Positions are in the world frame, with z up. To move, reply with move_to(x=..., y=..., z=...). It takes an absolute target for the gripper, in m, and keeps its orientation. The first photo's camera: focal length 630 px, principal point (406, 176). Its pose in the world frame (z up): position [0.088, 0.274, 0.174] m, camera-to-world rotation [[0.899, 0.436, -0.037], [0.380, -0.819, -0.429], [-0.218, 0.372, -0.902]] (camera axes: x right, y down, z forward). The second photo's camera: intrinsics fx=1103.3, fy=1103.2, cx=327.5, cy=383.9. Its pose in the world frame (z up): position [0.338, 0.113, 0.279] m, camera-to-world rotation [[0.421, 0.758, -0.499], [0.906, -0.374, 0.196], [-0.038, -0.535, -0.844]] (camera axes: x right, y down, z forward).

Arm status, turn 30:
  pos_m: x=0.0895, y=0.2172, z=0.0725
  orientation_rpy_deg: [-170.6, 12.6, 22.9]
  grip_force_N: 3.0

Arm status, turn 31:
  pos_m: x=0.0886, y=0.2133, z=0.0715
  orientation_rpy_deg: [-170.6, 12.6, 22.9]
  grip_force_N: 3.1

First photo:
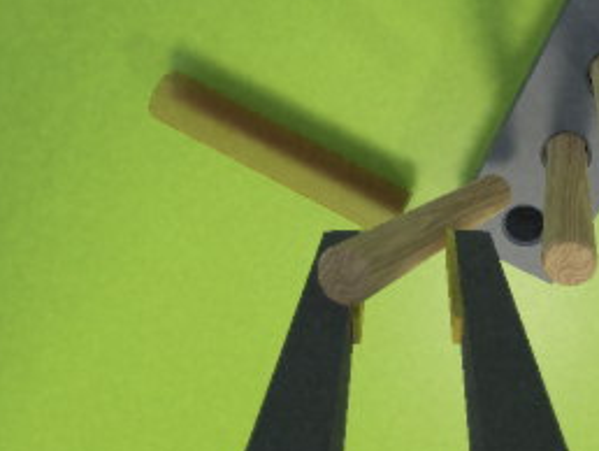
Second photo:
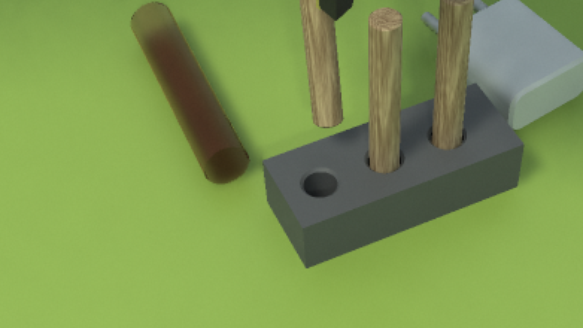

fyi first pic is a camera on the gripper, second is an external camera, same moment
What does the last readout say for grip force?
3.1 N
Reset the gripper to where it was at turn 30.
move_to(x=0.0895, y=0.2172, z=0.0725)
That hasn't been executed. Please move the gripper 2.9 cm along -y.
move_to(x=0.0886, y=0.1843, z=0.0715)
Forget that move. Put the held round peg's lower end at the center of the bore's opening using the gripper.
move_to(x=0.1012, y=0.2042, z=0.0606)
